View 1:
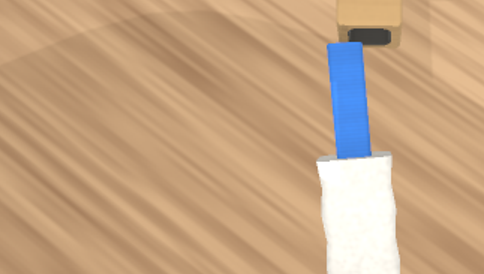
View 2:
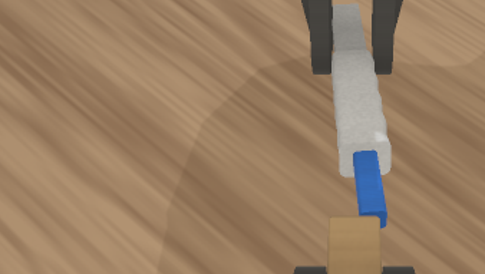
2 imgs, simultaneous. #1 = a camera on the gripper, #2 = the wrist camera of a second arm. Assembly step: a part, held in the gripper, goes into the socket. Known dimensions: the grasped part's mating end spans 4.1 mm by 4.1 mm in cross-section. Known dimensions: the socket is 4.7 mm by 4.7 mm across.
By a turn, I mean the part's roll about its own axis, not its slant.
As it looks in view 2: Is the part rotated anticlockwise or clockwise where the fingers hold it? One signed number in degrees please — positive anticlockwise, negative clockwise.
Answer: 1
